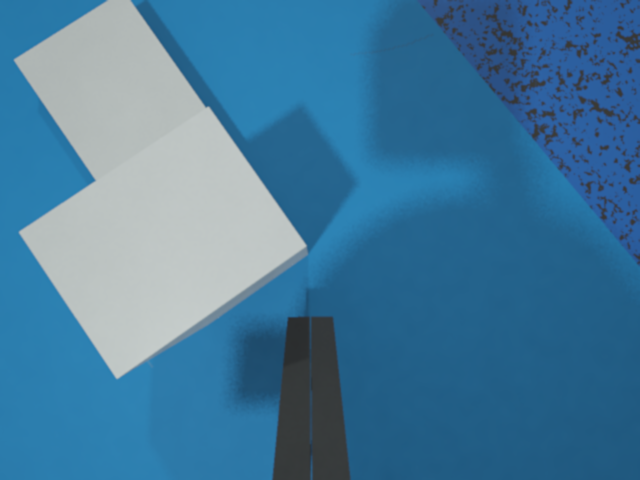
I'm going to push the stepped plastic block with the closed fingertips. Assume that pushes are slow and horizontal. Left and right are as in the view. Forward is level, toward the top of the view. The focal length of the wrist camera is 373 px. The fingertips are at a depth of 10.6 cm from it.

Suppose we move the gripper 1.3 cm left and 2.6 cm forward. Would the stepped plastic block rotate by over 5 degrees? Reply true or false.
true

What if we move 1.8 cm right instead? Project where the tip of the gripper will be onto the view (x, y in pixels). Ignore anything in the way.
(375, 336)
